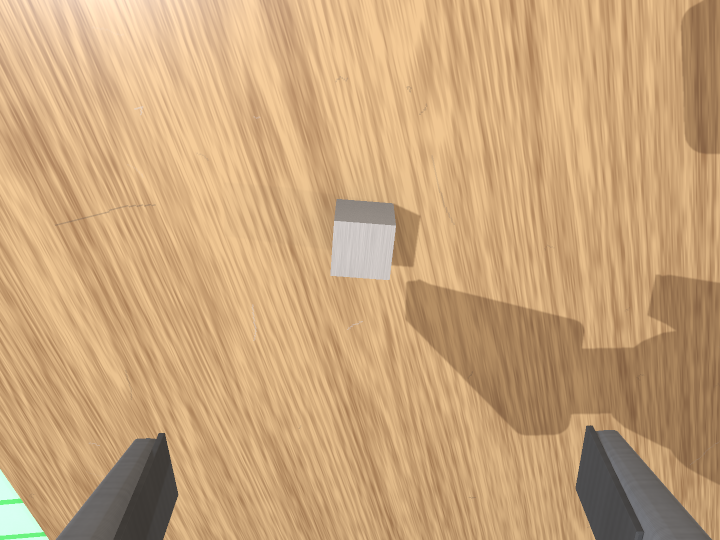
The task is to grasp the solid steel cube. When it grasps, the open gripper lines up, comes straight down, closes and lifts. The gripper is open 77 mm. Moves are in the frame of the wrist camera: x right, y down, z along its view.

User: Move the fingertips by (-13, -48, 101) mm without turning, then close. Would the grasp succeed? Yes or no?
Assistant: Yes

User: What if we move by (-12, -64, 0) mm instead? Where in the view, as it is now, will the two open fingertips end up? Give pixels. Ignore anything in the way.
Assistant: (111, 125) and (518, 115)

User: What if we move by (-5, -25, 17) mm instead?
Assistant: (174, 324) and (530, 316)

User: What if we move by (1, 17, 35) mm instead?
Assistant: (220, 490) and (535, 485)

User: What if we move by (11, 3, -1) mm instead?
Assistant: (227, 481) and (640, 474)

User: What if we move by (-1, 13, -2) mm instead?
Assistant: (162, 538) and (576, 532)

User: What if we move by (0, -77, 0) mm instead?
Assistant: (172, 56) and (580, 45)

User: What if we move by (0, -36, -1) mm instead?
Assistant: (170, 275) and (581, 266)
